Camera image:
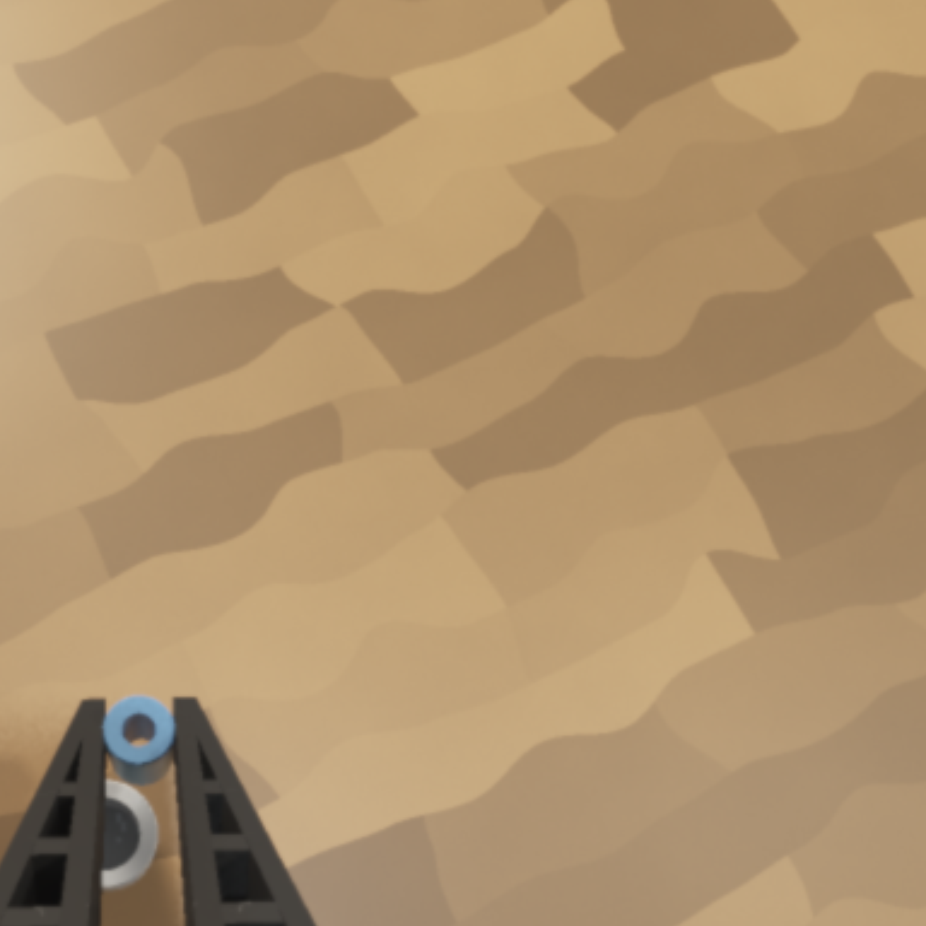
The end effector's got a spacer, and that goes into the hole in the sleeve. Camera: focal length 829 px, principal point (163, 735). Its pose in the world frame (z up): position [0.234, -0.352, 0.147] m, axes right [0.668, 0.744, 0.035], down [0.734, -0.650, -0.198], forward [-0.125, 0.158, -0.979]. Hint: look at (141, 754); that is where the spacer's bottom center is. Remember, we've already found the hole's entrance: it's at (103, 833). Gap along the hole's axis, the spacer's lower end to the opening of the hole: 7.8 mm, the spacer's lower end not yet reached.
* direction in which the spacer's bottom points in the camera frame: [0.00, 0.25, 0.97]
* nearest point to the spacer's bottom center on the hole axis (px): (101, 829)
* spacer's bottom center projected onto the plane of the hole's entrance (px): (141, 763)
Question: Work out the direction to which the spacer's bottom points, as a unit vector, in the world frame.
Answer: [0.06, -0.01, -1.00]
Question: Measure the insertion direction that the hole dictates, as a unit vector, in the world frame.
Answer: [0.00, 0.00, -1.00]
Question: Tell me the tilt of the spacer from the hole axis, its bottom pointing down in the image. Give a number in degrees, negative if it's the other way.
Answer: 3
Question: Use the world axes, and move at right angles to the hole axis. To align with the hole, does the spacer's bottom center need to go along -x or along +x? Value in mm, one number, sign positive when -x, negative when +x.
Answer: -4.4
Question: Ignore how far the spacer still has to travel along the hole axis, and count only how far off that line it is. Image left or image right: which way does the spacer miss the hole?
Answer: Image right
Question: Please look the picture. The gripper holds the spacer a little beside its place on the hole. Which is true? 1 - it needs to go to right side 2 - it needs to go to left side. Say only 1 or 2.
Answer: 2
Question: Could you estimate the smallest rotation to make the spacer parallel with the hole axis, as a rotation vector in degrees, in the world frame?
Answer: [0, 3, 0]
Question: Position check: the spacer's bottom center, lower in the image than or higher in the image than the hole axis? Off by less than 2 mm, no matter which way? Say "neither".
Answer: higher
